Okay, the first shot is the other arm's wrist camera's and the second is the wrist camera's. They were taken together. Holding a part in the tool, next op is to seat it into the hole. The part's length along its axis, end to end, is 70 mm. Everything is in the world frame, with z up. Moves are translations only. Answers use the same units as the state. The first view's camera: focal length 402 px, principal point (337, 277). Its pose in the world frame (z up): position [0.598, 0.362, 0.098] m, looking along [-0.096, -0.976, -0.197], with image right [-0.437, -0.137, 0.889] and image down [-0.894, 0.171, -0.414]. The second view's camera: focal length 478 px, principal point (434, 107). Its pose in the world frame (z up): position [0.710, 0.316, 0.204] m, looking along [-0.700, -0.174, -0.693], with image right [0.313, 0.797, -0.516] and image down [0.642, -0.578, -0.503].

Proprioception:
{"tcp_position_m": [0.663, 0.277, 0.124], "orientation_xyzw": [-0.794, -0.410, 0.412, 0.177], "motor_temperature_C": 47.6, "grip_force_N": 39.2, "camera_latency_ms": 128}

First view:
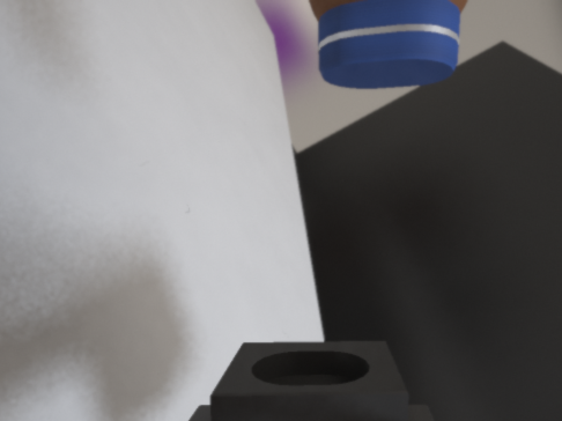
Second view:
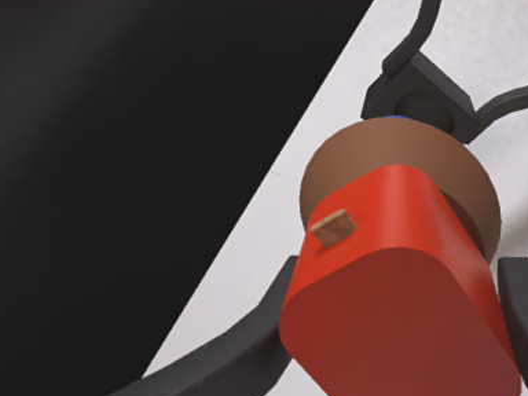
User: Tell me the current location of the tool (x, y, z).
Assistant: [0.663, 0.277, 0.124]
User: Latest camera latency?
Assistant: 128 ms
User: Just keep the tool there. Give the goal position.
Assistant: [0.663, 0.277, 0.124]
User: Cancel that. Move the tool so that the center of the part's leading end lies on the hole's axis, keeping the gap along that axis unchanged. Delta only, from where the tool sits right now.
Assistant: [0.007, -0.001, -0.014]
